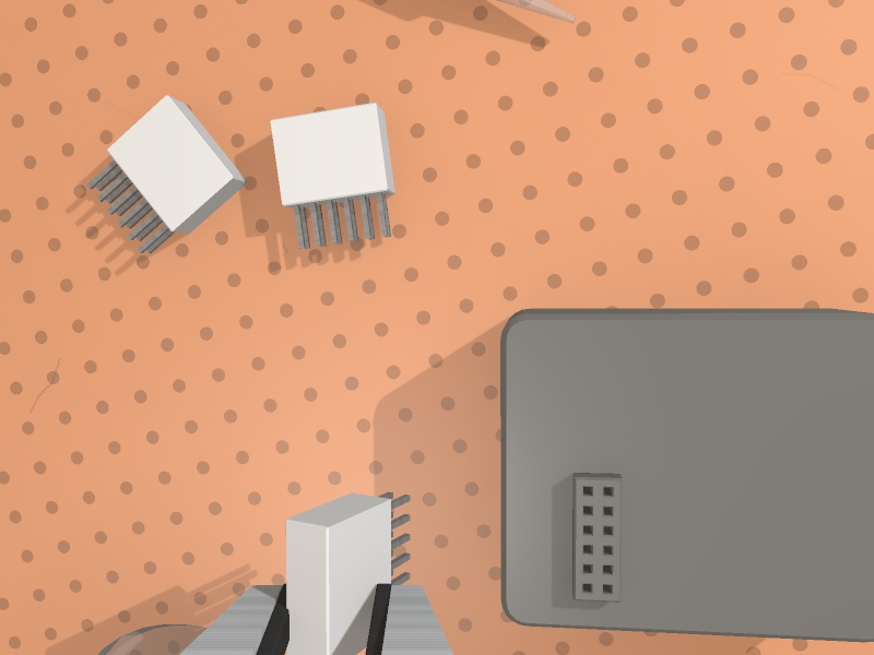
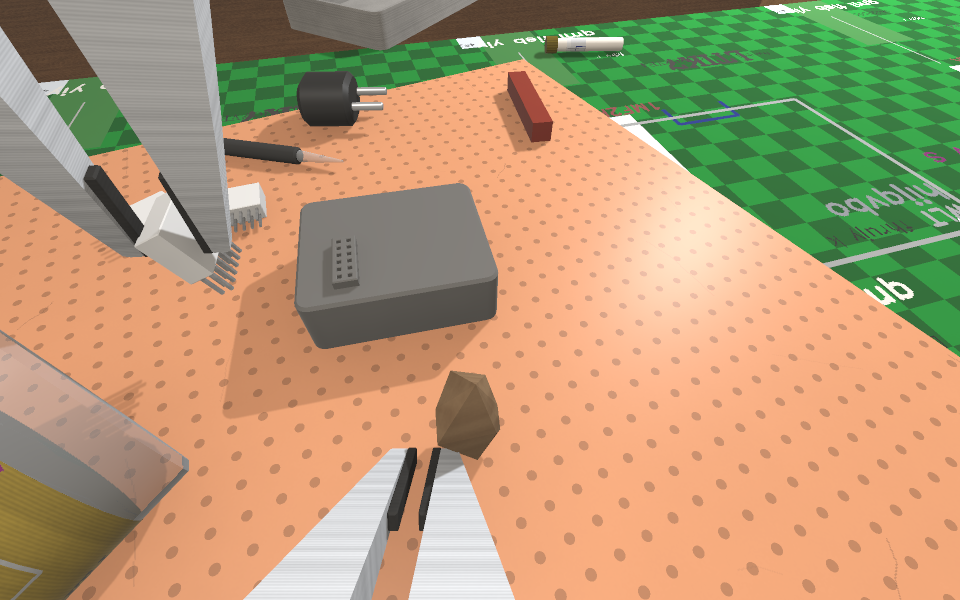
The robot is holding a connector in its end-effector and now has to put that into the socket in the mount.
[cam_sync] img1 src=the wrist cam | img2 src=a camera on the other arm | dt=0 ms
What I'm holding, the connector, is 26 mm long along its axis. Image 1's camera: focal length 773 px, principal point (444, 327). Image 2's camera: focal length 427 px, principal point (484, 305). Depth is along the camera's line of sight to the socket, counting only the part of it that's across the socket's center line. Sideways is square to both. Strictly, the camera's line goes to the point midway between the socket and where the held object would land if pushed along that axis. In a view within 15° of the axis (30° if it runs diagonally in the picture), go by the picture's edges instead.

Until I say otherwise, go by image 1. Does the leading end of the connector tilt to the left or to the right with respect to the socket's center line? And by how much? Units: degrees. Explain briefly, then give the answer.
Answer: Leading end at (399, 544)
20 mm back along its center line: (331, 582)
If it were straight, that would be at (375, 589)
The difference has a component of 46.2 px to the left
At about 6.4 px/mm, that's 46.2 / 6.4 = 7.2 mm
Its back end leans asin(7.2 / 20) = 21° that way, so its leading end points to the right
So: right, 21 degrees
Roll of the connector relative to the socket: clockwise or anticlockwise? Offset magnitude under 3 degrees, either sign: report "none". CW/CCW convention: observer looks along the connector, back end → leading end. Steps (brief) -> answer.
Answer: Across its leading end, its midline runs from (399, 595) to (399, 493)
Matched to the socket, that would run from (399, 595) to (398, 493)
So it's rolled about 0°
So: none
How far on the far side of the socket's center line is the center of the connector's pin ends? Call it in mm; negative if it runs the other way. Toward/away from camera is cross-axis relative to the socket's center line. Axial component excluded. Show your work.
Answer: Image 1: leading end at (399, 544), socket at (597, 540)
Image 2: leading end at (232, 271), socket at (343, 257)
Let g be the gap along the axis, d the offset away from image 1's camera, and s the offset to the right in image 1
s ≈ -34.4 mm
In image 1 it looks -5.2 mm out along the axis: 0.33 g + 0.88 d + 0.34 s = -5.2
In image 2 it looks 5.6 mm out along the axis: 0.75 g - 0.62 d - 0.23 s = 5.6
Solving: g = 2.3 mm, d = 6.5 mm
So: 6.5
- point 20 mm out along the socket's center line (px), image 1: (607, 585)
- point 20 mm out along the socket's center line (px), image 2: (327, 210)
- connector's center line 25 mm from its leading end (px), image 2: (160, 218)
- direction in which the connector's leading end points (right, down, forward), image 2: [0.35, 0.54, 0.76]
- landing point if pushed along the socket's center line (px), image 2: (235, 276)
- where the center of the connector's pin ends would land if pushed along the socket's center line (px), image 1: (401, 540)
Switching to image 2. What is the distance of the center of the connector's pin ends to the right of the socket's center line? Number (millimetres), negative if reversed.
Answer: -33.4
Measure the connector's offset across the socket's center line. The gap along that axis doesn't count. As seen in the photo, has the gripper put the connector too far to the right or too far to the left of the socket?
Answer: It has put it too far to the left.
